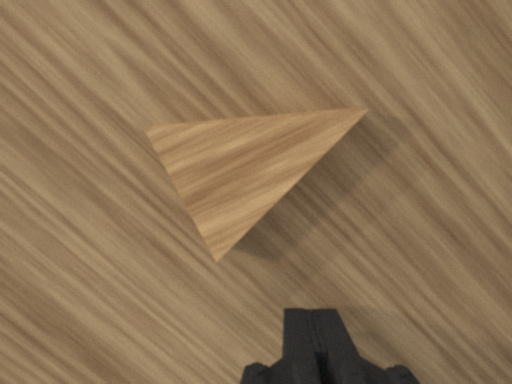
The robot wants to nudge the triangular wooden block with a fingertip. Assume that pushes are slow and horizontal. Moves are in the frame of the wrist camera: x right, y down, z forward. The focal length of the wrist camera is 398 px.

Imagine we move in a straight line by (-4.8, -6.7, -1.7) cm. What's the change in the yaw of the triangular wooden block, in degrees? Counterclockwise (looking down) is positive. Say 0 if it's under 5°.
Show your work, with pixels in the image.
The push goes from (309, 331) to (186, 169).
In the image, it goes mostly up.
The center of mass is at (242, 165).
The push's line passes left of the center of mass.
Pushing up, left of the center of mass, turns it clockwise.
Answer: -59

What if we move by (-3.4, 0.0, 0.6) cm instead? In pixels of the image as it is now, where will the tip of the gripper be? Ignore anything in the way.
(228, 326)

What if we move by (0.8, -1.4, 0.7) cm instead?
(325, 293)

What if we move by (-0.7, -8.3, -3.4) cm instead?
(300, 115)
